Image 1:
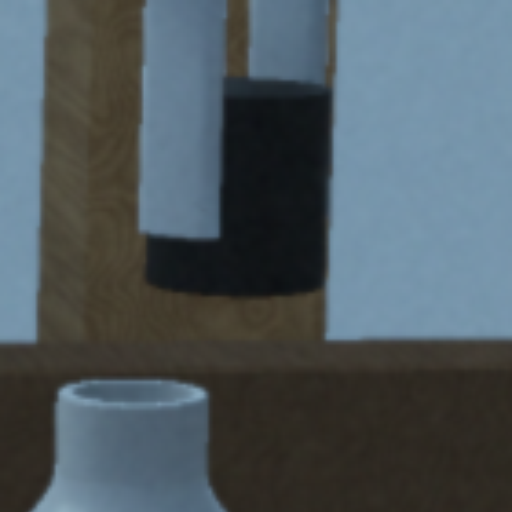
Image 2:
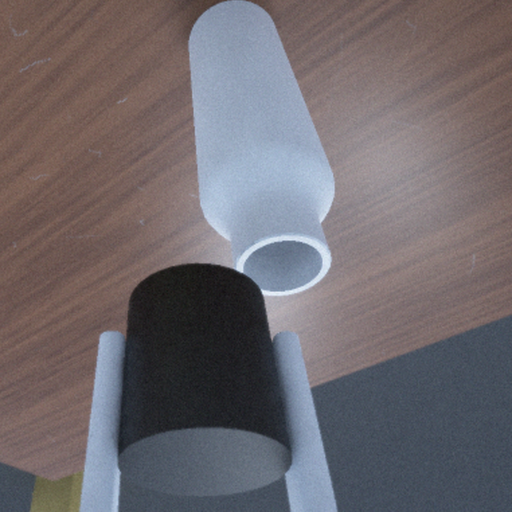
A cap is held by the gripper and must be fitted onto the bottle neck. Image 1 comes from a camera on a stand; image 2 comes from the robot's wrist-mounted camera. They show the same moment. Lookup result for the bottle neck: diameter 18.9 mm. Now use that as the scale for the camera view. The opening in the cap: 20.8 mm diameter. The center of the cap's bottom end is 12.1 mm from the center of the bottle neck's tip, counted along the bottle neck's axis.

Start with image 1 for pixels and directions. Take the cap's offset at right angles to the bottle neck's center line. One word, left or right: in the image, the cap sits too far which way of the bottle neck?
right

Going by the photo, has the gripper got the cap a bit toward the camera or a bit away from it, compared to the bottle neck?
A bit away from the camera, 13.2 mm.

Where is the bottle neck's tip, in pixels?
(133,392)

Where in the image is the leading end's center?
(235,283)

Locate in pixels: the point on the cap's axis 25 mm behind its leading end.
(242,91)

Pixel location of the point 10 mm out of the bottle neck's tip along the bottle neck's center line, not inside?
(136,314)

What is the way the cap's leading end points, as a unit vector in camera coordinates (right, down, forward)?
[-0.05, 0.99, 0.10]

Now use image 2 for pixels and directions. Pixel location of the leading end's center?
(196,306)

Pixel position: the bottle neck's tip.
(282,267)

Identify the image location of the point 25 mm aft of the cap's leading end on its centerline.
(204,460)

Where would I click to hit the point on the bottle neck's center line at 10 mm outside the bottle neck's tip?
(292,310)

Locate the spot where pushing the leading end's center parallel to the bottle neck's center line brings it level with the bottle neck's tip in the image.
(193,252)

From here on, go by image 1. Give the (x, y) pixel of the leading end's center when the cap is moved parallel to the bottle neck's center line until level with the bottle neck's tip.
(232,376)

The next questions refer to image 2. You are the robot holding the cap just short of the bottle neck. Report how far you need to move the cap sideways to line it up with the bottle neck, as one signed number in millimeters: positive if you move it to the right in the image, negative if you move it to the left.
+16.6 mm

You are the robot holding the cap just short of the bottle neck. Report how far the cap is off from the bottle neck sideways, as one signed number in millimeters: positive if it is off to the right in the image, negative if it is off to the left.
-16.6 mm
